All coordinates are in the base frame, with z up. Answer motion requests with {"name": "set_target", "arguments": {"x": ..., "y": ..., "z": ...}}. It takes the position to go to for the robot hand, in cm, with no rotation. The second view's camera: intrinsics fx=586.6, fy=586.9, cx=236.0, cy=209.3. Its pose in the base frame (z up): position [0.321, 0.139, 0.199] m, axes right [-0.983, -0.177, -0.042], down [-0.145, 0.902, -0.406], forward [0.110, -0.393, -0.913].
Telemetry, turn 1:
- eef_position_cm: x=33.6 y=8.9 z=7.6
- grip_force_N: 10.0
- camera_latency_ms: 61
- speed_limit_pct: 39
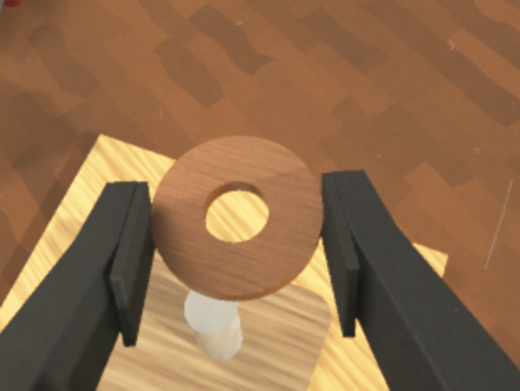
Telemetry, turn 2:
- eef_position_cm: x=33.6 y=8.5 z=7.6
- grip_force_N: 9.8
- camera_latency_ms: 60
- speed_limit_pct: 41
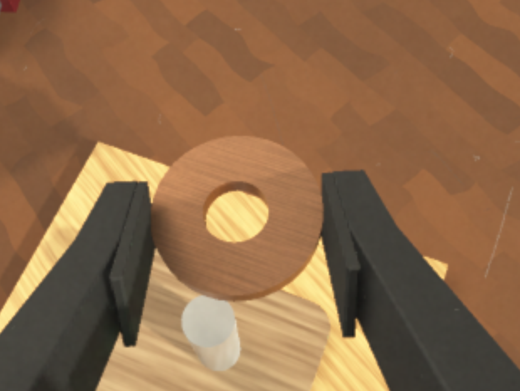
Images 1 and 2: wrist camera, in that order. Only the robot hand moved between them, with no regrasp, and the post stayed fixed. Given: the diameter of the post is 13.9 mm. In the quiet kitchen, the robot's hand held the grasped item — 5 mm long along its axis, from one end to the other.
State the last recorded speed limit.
41%
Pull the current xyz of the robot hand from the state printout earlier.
x=33.6 y=8.5 z=7.6
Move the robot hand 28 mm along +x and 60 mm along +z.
{"name": "set_target", "arguments": {"x": 36.4, "y": 8.5, "z": 13.6}}
